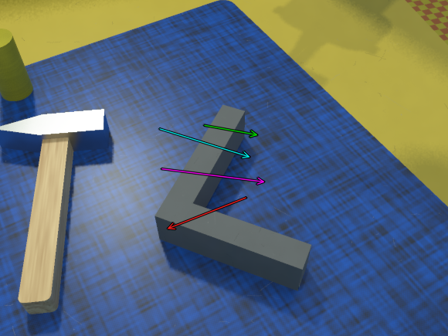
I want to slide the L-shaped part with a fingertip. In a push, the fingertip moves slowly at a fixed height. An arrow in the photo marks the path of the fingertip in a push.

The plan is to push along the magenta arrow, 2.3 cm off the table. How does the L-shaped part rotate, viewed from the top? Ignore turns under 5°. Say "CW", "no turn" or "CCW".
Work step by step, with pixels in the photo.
The push goes from (161, 168) to (263, 181).
In the photo, it goes mostly right.
The center of mass is at (220, 201).
The push's line passes above the center of mass.
Pushing right, above the center of mass, turns it clockwise.
Answer: CW
